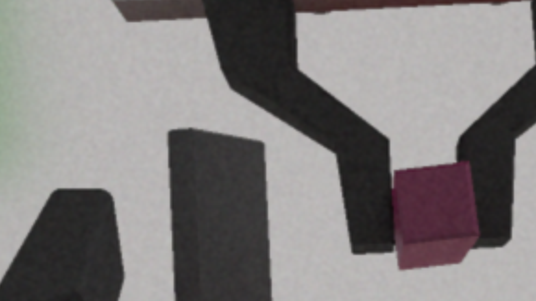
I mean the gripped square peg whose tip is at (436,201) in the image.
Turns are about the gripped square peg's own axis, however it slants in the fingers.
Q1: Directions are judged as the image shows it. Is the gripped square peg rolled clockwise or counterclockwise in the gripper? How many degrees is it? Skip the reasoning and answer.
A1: 4.0° counterclockwise
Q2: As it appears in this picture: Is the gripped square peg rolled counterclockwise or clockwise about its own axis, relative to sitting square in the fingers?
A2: Counterclockwise
